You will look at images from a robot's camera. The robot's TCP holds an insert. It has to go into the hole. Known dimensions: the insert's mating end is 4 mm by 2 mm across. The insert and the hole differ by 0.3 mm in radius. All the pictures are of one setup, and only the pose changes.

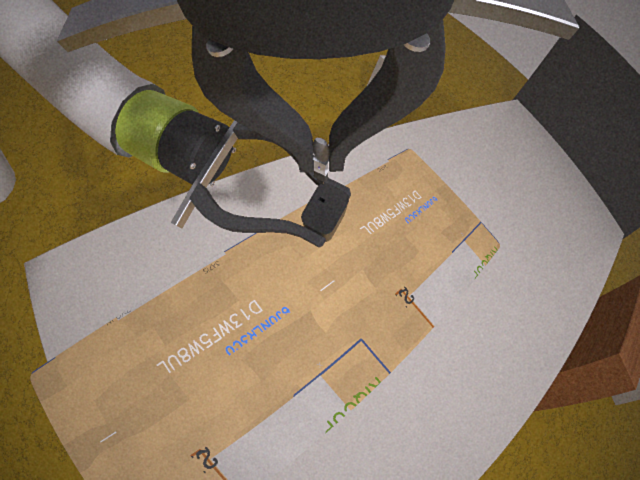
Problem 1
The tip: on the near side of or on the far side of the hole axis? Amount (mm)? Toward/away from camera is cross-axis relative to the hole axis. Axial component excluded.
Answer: far side, 3.6 mm
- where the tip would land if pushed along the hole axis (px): (321, 194)
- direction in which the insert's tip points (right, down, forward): [0.00, 0.13, 0.99]

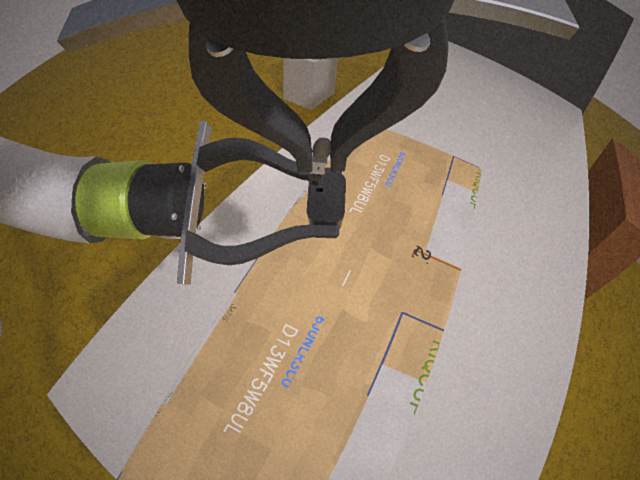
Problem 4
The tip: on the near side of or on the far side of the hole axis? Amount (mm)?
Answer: far side, 0.3 mm
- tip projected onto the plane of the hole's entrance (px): (315, 189)
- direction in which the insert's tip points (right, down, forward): [-0.08, 0.15, 0.98]

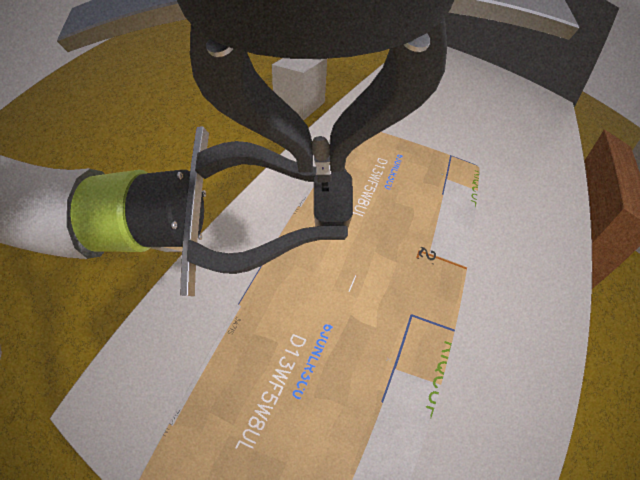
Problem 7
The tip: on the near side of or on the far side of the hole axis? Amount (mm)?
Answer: far side, 1.0 mm
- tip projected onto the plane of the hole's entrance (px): (325, 187)
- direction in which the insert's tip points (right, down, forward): [0.05, 0.18, 0.98]

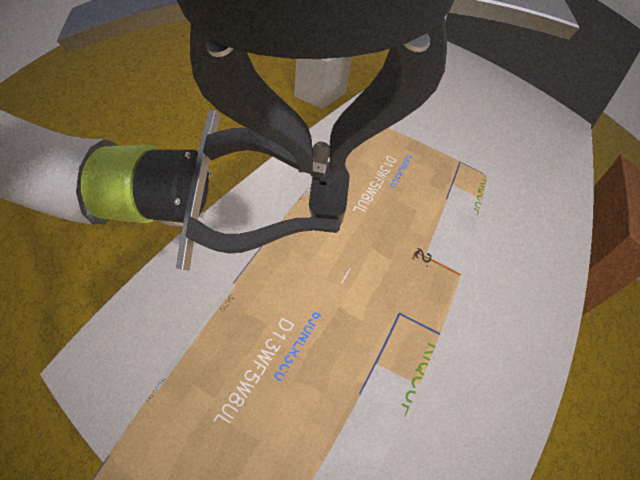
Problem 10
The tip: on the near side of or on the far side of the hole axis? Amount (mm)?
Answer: near side, 1.3 mm
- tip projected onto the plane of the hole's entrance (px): (317, 185)
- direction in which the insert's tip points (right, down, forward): [-0.05, 0.07, 1.00]

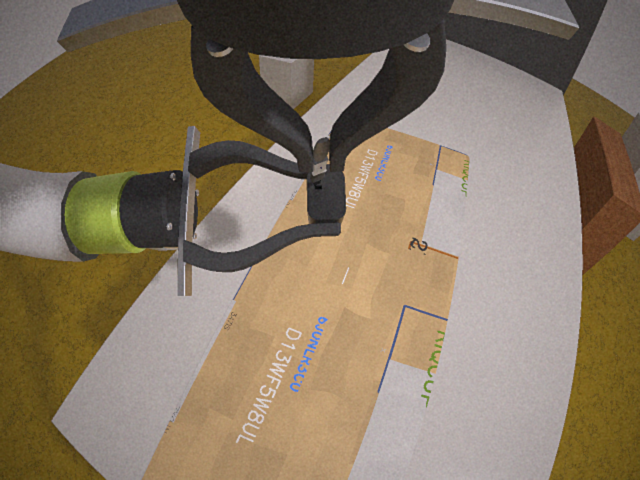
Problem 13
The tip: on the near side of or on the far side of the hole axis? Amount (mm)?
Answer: far side, 0.5 mm
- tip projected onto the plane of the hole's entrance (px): (316, 186)
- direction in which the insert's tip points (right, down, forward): [-0.05, 0.15, 0.99]
